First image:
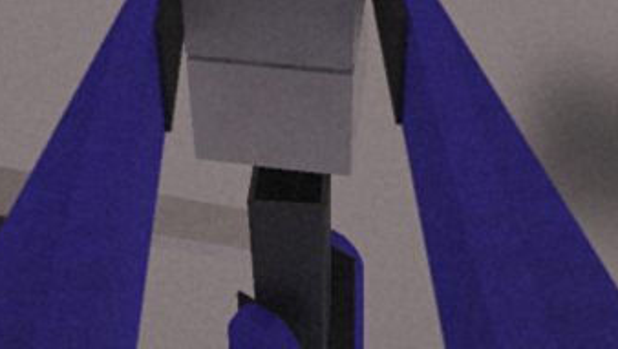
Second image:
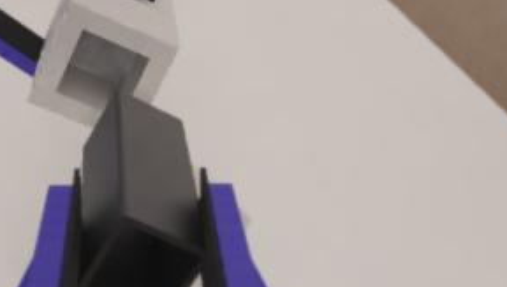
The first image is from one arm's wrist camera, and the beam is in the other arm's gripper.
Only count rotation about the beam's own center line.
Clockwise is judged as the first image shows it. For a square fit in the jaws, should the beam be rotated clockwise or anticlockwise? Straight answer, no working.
clockwise

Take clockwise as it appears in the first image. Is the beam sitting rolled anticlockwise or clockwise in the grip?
anticlockwise

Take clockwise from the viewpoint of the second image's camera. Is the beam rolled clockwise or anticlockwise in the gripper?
clockwise

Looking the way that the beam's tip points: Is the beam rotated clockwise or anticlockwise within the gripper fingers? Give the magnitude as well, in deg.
29° clockwise
